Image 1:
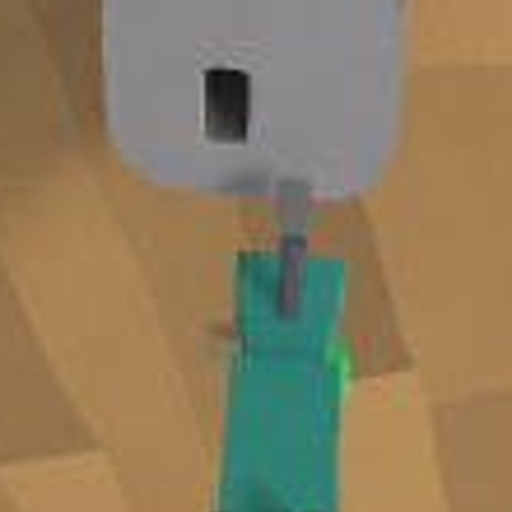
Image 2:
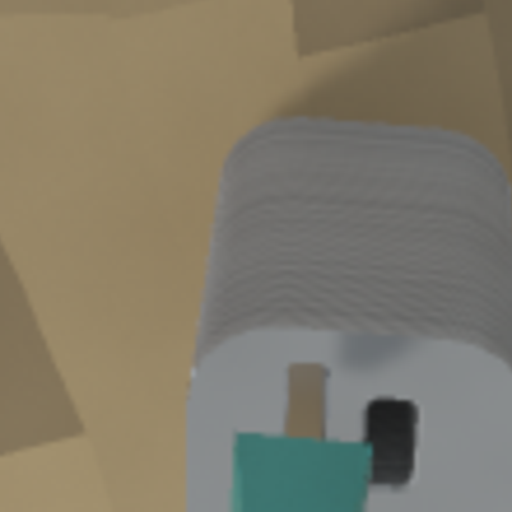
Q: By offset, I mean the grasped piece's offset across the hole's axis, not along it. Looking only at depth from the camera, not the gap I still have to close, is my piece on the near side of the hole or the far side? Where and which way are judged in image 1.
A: It's on the far side.

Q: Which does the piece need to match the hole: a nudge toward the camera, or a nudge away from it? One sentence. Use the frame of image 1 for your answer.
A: It needs a nudge toward the camera.

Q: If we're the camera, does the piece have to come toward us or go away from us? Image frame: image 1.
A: toward us

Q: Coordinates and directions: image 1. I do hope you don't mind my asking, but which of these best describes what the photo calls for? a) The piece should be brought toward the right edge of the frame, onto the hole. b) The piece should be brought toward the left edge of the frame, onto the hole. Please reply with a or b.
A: b
